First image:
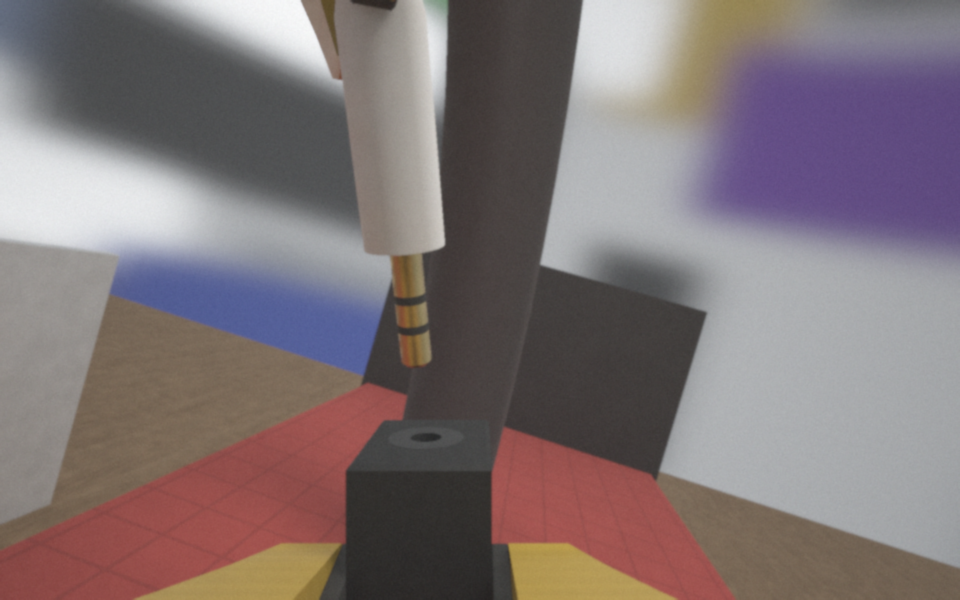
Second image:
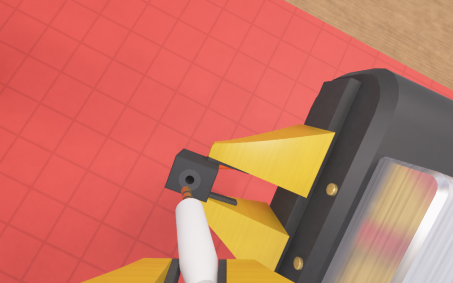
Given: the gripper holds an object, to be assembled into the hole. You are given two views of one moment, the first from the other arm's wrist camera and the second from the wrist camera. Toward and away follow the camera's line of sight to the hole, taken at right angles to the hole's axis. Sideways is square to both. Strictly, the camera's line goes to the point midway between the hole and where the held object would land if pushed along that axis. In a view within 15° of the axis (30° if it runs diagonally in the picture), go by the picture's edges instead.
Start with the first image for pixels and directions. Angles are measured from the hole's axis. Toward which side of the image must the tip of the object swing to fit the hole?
Left
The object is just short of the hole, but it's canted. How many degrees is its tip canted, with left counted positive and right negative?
-5°
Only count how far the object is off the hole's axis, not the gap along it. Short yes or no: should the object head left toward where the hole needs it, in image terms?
No
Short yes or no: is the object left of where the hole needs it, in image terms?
Yes
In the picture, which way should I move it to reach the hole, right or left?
right
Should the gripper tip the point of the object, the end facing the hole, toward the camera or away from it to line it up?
Toward the camera
